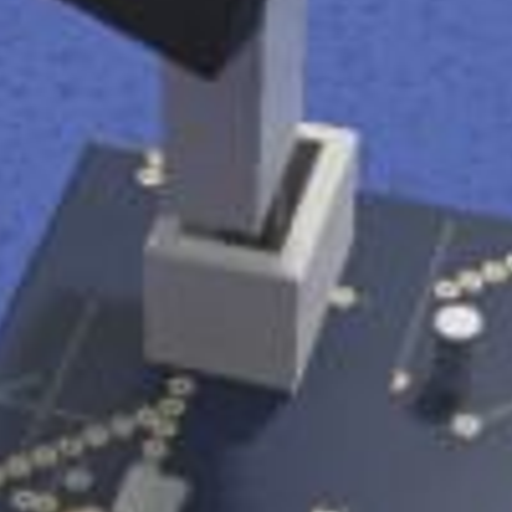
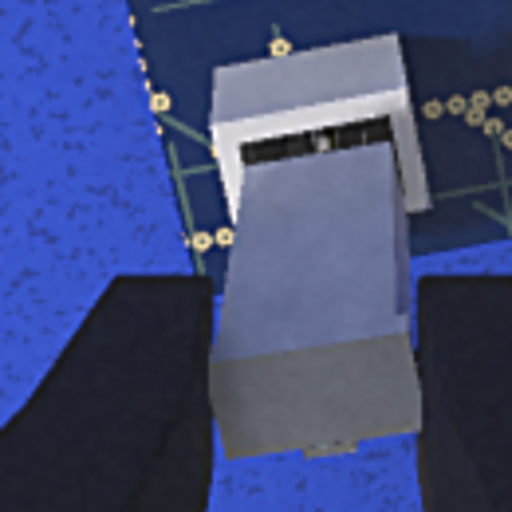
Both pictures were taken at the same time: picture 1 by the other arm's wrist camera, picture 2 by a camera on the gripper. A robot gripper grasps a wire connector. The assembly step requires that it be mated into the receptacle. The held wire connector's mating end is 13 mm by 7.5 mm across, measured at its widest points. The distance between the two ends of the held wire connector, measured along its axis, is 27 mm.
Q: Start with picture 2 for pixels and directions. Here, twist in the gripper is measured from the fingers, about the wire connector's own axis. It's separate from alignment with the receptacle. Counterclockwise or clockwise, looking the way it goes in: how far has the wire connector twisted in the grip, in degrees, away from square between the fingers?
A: counterclockwise, 12 degrees
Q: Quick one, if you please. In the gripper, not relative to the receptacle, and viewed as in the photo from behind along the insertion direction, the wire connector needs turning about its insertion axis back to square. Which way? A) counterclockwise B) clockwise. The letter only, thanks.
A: B
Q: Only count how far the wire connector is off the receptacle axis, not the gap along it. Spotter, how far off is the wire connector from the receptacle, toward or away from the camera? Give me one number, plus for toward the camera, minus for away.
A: -1.7 mm
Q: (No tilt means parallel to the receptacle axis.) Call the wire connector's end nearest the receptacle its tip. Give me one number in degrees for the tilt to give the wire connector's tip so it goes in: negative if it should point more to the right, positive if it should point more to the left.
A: +4°
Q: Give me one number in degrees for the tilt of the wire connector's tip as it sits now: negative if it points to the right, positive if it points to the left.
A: -4°
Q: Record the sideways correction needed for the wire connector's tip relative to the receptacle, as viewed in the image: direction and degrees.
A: Left, 4°
